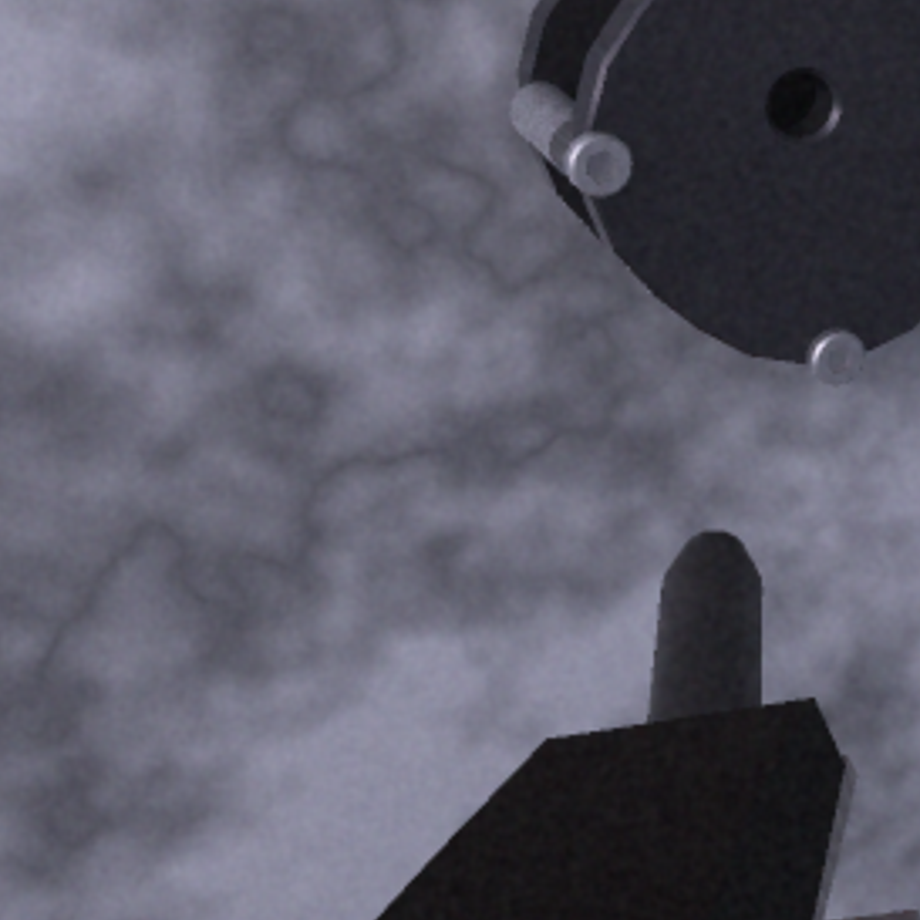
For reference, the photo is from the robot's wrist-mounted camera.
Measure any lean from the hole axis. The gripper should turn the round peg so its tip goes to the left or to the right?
So the tip goes to the left.
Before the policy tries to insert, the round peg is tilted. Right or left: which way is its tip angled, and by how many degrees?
Right, 21 degrees
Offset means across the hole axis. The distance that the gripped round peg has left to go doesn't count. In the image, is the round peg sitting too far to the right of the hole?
No
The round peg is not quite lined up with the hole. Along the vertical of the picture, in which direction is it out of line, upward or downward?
Downward
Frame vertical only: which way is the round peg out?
Toward the bottom
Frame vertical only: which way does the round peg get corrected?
Toward the top
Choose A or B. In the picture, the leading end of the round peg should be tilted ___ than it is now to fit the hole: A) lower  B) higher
A
